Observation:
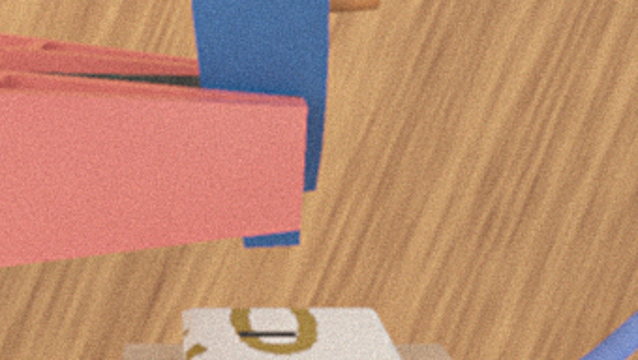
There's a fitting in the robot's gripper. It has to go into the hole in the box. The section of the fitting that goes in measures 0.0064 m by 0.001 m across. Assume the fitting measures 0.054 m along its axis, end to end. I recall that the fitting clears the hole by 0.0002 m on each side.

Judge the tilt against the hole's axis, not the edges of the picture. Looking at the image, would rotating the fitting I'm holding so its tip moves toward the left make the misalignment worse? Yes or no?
No
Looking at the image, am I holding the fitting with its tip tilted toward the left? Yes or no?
No
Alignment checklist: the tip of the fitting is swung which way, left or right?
right
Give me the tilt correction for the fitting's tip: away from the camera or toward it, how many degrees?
Toward the camera, 11°
